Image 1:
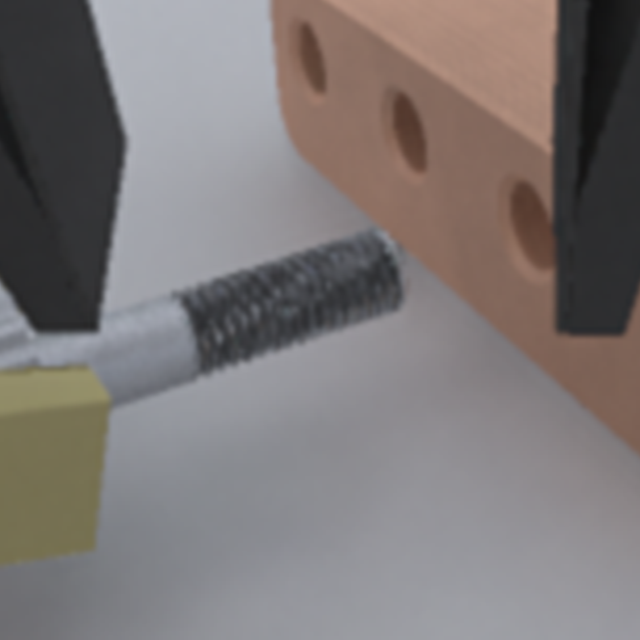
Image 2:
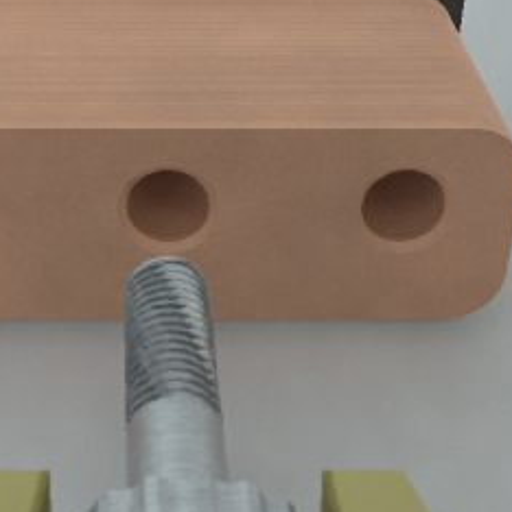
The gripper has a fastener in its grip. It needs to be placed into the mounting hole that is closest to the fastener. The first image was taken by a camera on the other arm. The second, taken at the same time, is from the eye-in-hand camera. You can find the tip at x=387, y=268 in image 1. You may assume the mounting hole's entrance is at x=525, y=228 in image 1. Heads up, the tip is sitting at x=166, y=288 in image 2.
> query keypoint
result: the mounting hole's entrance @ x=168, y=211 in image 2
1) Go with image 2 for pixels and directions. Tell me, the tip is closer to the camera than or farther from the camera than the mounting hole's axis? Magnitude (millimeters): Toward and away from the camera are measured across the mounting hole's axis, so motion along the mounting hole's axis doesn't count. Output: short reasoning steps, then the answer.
Image 2: tip at x=166, y=288, mounting hole at x=168, y=211
Image 1: tip at x=387, y=268, mounting hole at x=525, y=228
Let g be the gap along the axis, d the offset away from image 2's camera, and s the offset to the right in image 2
s ≈ 0.0 mm
In image 2 it looks 10.9 mm out along the axis: 0.52 g + 0.86 d = 10.9
In image 1 it looks 19.3 mm out along the axis: 0.9 g + 0.24 d - 0.37 s = 19.3
Solving: g = 21.5 mm, d = -0.3 mm
So: closer, 0.3 mm
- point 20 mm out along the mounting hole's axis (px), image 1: x=397, y=267
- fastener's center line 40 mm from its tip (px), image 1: x=111, y=360
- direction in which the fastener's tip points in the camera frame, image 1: [0.84, -0.29, 0.45]
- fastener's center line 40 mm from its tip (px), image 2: x=178, y=491
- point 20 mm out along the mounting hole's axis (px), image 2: x=166, y=283
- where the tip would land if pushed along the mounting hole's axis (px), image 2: x=167, y=209
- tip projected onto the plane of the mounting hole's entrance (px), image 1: x=525, y=227
